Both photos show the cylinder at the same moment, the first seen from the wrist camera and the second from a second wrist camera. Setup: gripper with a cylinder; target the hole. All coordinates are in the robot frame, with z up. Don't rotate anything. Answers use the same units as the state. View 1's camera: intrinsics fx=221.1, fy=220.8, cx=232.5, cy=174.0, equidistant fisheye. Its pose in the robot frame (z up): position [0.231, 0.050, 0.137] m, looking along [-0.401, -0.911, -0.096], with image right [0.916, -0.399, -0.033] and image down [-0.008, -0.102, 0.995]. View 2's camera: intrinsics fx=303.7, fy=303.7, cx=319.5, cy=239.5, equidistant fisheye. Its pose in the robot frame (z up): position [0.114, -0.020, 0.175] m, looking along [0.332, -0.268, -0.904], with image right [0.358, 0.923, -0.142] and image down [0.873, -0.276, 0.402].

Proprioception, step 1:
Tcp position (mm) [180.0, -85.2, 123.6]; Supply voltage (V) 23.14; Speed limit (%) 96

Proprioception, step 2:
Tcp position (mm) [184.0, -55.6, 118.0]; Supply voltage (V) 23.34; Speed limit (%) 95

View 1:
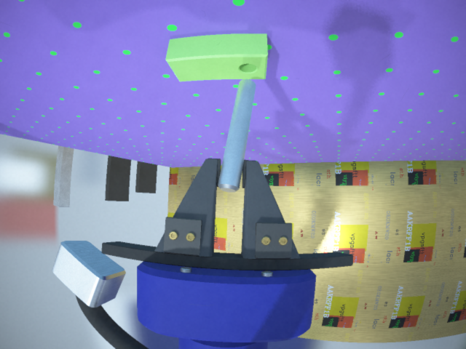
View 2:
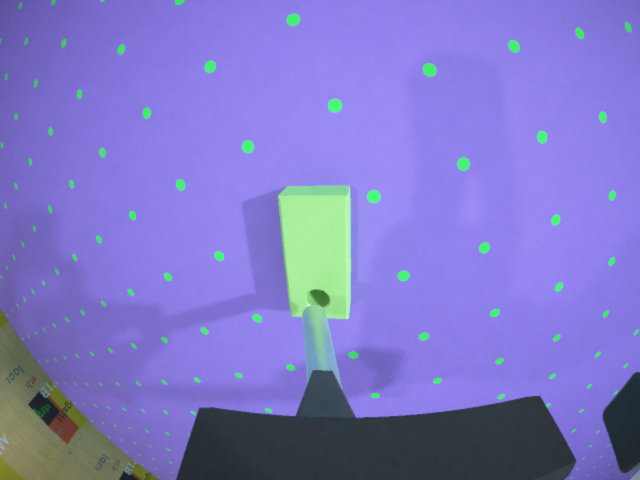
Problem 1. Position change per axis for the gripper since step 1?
[4.0, 29.6, -5.6]
